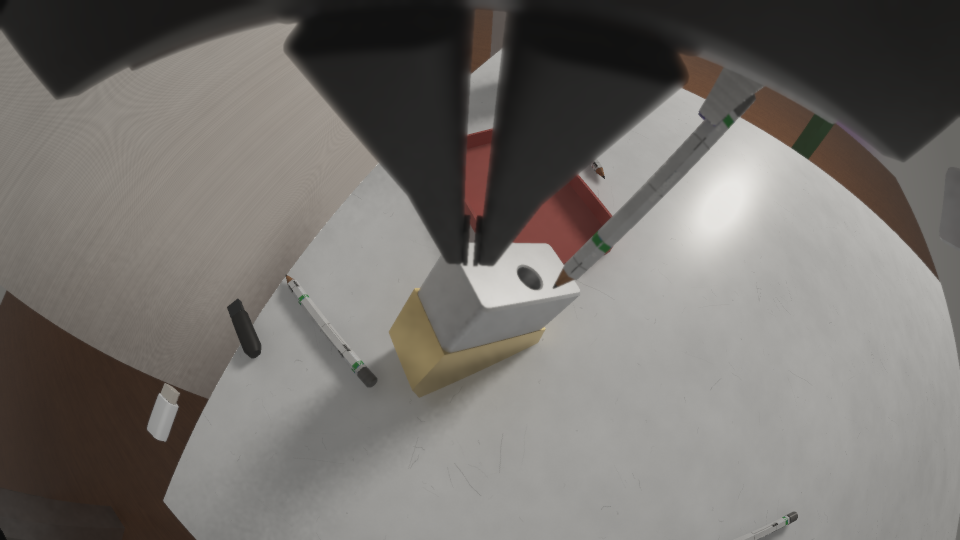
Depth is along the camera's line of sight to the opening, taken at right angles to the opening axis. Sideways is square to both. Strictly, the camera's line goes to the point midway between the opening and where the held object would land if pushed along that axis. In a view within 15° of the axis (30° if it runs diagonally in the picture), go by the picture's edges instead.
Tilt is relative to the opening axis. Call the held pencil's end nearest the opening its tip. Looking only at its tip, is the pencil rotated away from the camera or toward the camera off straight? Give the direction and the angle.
Toward the camera, 3°

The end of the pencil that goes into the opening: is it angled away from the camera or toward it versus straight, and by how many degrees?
Toward the camera, 3°

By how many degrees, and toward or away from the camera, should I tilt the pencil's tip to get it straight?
3 degrees, away from the camera.

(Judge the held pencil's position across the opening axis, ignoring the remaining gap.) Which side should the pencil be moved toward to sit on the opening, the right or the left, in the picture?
left

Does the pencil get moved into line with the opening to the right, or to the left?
left

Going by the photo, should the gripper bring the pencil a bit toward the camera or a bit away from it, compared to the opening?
A bit away from the camera, 9.1 mm.
